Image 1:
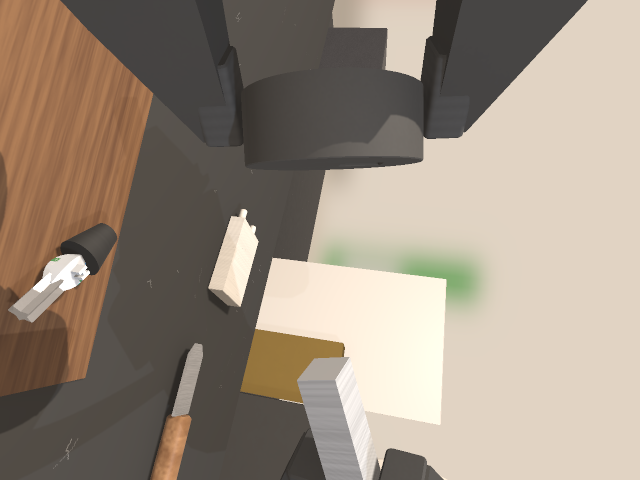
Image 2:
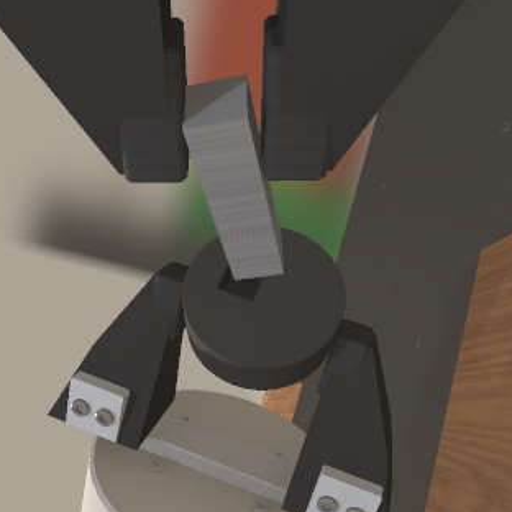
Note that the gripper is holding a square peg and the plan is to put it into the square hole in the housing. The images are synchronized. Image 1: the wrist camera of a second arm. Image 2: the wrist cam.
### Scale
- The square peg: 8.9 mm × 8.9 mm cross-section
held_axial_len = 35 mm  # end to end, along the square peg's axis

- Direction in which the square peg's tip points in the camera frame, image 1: [-0.26, -0.96, -0.13]
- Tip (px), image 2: (258, 257)
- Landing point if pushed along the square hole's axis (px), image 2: (251, 353)
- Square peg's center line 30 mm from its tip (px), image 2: (222, 127)
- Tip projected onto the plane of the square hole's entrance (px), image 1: (317, 160)
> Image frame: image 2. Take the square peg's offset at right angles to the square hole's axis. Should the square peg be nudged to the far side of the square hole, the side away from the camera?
Yes
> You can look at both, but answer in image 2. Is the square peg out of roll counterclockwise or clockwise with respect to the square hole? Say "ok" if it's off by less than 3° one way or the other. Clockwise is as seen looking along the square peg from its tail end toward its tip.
Counterclockwise
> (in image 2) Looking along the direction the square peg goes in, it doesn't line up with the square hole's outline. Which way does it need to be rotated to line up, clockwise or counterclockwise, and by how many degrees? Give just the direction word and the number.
clockwise 22
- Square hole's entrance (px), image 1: (360, 164)
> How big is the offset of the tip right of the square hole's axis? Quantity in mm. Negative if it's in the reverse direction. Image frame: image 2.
3.3
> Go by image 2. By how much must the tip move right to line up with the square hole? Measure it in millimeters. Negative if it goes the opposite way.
-3.3
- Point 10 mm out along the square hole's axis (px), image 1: (360, 205)
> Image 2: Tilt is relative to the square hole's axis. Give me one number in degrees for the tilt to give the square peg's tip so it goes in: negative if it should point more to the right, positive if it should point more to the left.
+12°
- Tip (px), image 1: (324, 368)
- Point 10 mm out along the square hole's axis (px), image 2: (242, 257)
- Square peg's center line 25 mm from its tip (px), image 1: (353, 471)
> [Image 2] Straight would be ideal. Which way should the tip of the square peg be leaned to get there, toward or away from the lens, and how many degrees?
Away from the lens, 5°
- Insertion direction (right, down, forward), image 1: [-0.03, -0.99, -0.13]
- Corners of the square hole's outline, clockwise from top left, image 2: (231, 257), (266, 269), (253, 300), (217, 288)
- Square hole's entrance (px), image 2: (242, 278)
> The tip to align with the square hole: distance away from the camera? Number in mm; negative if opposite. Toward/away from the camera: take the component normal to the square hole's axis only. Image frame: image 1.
19.4
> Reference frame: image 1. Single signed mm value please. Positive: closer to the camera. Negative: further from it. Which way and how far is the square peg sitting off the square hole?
19.4
